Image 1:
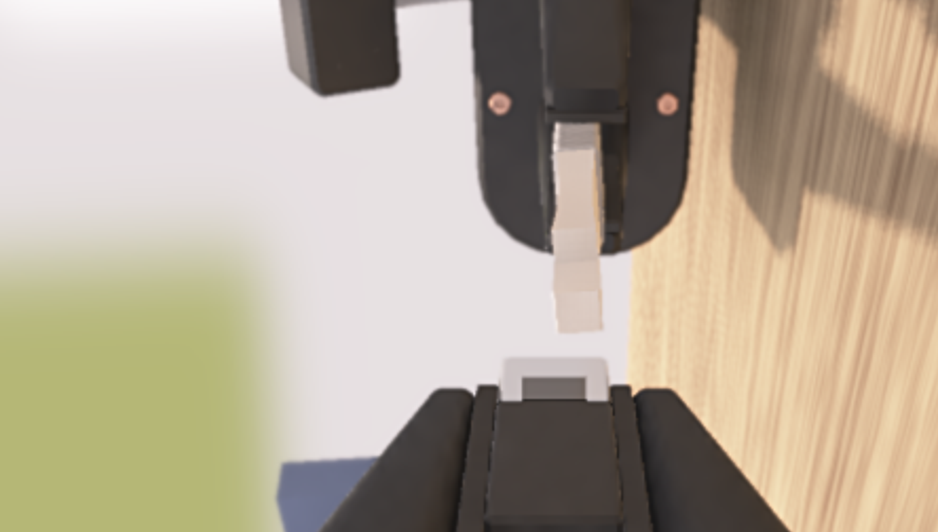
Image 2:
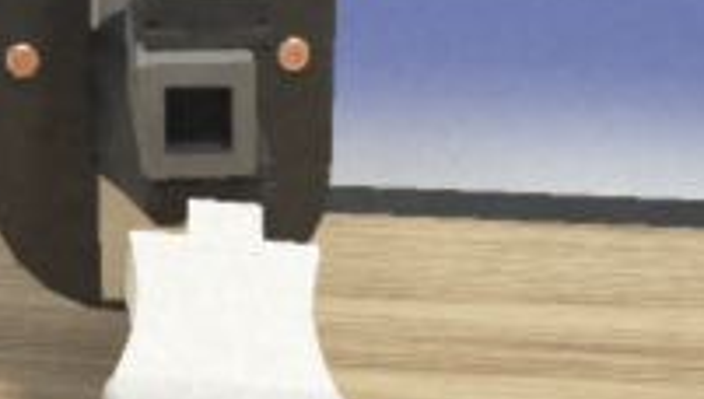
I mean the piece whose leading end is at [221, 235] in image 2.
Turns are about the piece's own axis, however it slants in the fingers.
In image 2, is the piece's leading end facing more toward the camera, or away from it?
Away
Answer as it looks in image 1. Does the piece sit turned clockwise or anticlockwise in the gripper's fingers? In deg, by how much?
Anticlockwise, 5°
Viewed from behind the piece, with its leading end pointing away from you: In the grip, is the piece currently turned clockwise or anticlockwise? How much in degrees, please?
Clockwise, 5°
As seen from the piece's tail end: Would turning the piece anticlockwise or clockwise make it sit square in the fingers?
Anticlockwise
